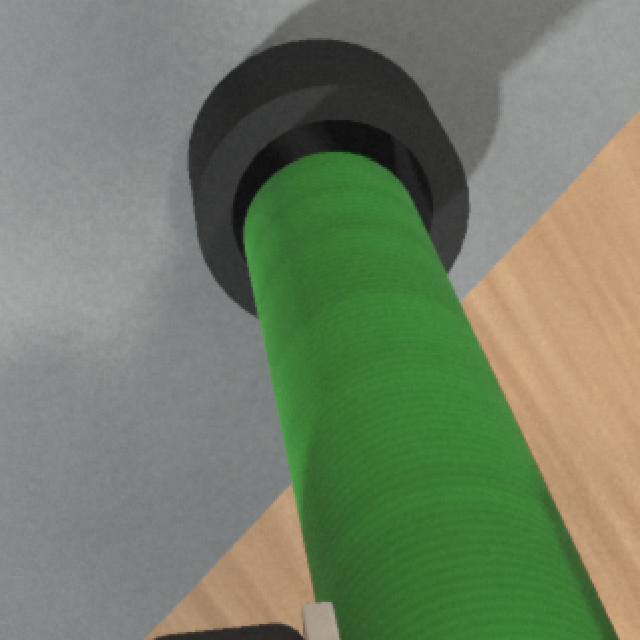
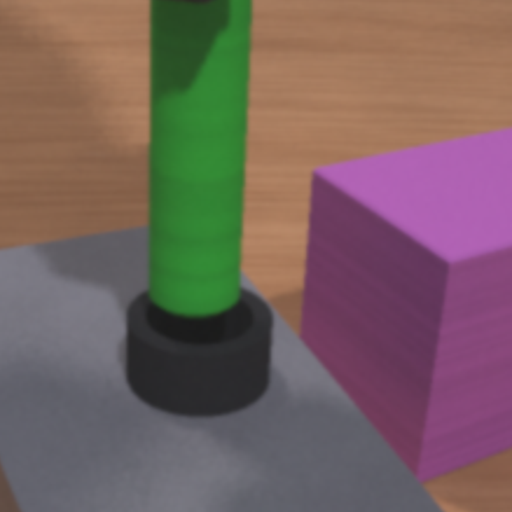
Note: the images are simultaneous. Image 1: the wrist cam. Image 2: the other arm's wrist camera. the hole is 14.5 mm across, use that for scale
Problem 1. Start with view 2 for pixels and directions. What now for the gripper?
It's lined up and straight, so push it straight in.
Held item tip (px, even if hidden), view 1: [328, 225]
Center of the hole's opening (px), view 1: [332, 213]
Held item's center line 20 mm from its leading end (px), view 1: [382, 388]
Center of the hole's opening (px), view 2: [199, 315]
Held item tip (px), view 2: [194, 298]
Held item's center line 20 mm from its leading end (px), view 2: [197, 159]
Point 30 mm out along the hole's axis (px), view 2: [205, 105]
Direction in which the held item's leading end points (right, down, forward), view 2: [-0.01, 0.82, 0.57]
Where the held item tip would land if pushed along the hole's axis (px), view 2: [193, 316]
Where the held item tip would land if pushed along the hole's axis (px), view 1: [322, 207]
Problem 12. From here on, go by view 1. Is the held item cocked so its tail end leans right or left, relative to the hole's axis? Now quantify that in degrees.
0.1° right
